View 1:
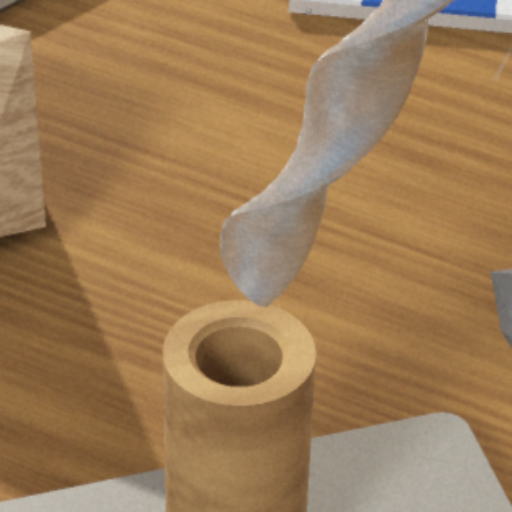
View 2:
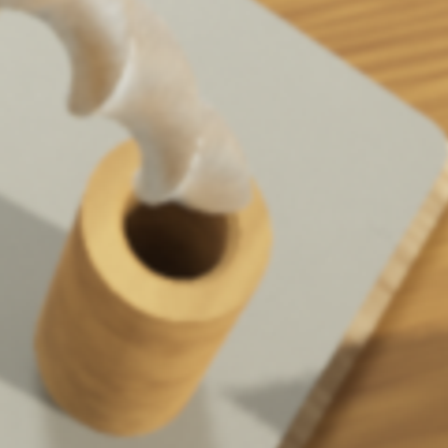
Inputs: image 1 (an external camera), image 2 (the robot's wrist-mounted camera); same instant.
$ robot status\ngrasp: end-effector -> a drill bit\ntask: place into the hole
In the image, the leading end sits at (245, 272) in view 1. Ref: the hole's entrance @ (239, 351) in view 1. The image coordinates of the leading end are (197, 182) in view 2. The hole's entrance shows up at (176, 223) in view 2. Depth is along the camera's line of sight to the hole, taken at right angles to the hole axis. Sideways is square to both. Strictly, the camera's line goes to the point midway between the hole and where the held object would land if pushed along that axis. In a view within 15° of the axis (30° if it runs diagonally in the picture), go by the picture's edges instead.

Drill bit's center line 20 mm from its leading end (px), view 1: (308, 168)
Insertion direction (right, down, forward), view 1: [0.06, 0.70, 0.71]
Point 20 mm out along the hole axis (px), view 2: (212, 149)
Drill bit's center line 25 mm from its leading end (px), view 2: (145, 108)
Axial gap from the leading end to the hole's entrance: 13.2 mm
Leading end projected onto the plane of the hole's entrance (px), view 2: (174, 230)
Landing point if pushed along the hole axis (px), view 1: (244, 349)
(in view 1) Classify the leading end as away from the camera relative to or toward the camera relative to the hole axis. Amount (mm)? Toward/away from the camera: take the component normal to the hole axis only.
Away, 0.4 mm
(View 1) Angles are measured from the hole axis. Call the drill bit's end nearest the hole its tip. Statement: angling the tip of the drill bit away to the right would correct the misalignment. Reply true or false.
true
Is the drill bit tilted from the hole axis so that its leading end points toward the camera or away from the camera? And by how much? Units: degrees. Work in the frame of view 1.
Away, 8°
